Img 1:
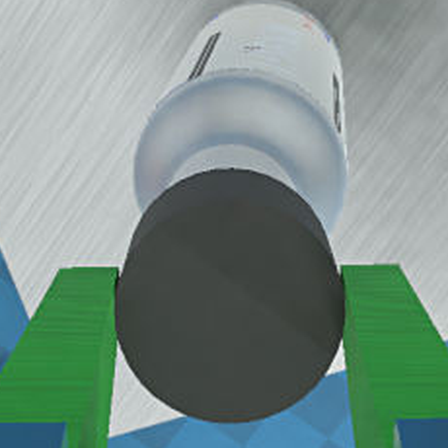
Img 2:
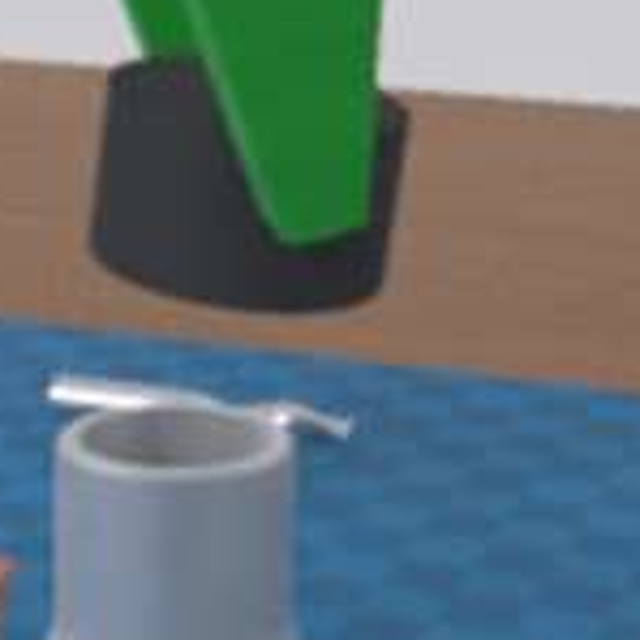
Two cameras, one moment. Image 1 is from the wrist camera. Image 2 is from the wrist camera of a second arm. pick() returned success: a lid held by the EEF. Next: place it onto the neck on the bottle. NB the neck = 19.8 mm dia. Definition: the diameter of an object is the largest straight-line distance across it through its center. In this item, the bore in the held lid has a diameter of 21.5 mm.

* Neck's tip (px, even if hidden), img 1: [222, 250]
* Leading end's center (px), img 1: [229, 268]
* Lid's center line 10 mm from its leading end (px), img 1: [229, 297]
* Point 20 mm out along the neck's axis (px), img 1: [205, 319]
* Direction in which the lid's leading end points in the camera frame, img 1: [-0.01, -0.09, 1.00]
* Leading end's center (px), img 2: [235, 264]
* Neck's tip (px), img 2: [176, 436]
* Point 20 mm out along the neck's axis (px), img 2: [178, 202]
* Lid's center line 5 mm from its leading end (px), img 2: [244, 206]
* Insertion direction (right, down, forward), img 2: [-0.02, 0.98, 0.20]
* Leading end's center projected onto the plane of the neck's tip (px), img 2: [232, 442]
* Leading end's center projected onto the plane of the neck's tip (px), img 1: [239, 220]

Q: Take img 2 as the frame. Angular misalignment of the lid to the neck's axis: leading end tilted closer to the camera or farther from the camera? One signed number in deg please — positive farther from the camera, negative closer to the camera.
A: 4

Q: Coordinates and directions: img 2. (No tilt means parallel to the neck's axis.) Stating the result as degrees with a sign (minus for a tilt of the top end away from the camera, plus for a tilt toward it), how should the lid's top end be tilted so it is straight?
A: -4°

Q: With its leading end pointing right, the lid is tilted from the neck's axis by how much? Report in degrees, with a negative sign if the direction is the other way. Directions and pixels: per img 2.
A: -7

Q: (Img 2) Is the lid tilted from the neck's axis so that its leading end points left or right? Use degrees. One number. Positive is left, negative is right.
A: 7

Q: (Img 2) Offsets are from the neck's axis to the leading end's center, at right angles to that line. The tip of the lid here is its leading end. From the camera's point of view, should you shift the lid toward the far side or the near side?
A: The far side

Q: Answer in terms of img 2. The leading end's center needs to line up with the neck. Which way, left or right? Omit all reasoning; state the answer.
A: Left

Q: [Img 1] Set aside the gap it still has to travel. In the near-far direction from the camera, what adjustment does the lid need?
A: Move it farther from the camera.

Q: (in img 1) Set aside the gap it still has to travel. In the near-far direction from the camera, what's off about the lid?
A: It's too near the camera.
